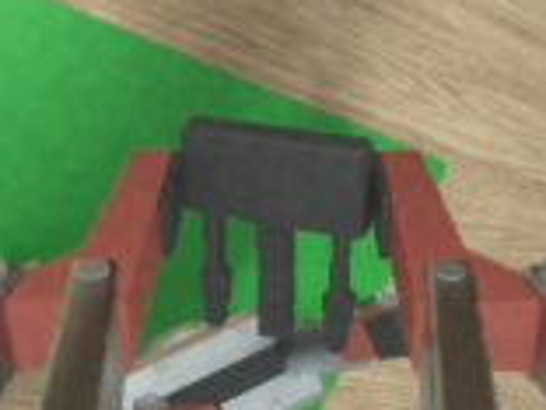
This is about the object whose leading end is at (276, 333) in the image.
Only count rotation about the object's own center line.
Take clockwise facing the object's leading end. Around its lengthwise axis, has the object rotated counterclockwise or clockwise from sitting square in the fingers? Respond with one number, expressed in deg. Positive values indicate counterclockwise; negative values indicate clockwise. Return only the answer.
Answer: 18.1
